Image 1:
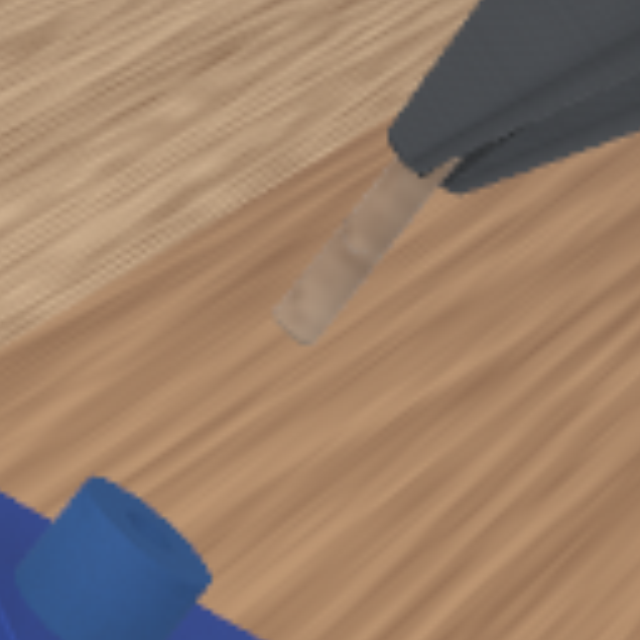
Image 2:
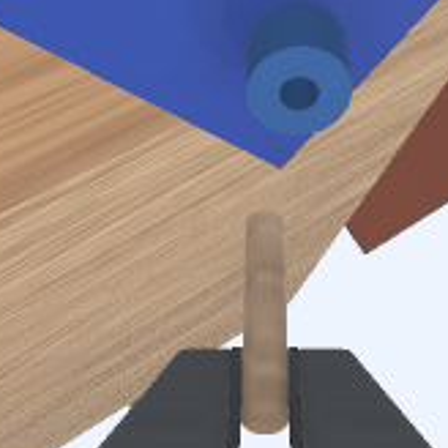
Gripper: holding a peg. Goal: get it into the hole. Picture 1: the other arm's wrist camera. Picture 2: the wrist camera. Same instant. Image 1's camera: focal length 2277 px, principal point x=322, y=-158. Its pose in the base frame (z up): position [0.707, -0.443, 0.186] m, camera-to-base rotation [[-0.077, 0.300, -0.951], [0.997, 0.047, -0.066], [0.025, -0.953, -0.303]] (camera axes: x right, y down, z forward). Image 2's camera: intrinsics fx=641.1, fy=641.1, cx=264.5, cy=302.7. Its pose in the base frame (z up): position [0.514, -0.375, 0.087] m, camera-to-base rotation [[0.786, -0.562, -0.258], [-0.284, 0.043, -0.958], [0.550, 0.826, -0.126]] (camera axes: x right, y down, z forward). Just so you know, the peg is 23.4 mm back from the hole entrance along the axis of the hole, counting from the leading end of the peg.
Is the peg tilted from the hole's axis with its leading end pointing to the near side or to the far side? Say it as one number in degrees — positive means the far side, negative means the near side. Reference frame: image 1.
0
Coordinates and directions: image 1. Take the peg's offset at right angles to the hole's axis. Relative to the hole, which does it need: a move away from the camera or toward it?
toward
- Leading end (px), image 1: x=289, y=332
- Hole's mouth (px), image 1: x=148, y=530
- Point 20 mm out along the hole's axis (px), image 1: x=272, y=373
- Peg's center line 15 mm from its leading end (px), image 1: x=379, y=218
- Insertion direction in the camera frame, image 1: [-0.62, 0.78, -0.03]
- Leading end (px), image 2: x=264, y=220
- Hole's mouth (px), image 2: x=299, y=94
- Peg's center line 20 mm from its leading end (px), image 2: x=264, y=345
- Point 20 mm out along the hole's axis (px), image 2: x=303, y=186
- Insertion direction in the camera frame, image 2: [0.00, -0.82, 0.57]
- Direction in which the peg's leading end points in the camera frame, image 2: [0.00, -0.82, 0.57]
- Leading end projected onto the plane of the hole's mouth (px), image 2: x=264, y=110
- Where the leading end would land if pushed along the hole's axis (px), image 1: x=148, y=511
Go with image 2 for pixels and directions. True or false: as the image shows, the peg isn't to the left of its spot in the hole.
False
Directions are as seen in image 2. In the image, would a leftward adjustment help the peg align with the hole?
No
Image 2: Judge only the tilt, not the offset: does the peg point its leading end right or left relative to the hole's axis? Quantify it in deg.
0°
